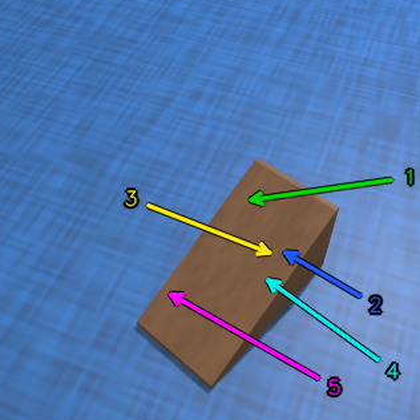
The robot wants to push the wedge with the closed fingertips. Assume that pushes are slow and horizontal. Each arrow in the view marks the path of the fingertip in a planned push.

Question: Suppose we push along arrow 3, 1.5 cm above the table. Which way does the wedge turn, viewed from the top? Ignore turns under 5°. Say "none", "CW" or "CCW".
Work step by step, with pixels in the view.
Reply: The push goes from (148, 205) to (269, 252).
In the view, it goes mostly right.
The center of mass is at (251, 259).
The push's line passes above the center of mass.
Pushing right, above the center of mass, turns it clockwise.
Answer: CW
